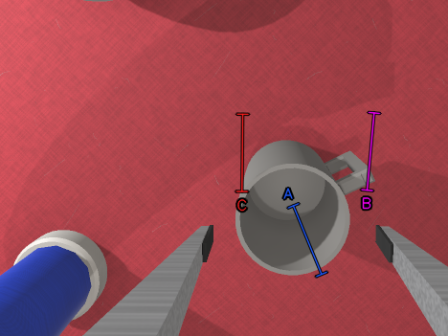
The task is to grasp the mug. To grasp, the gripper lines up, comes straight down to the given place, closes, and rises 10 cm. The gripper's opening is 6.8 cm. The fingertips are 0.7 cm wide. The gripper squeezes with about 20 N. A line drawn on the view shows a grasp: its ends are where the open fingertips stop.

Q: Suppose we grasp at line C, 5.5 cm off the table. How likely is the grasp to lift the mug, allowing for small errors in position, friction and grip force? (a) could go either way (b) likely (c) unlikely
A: c
